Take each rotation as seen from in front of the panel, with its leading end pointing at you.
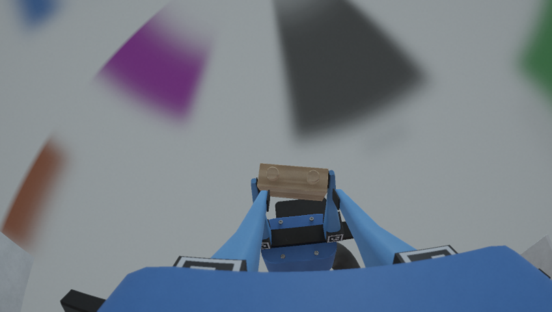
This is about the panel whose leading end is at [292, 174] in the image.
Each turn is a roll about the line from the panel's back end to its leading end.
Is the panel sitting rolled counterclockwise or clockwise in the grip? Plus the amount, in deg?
Clockwise, 11.2 degrees
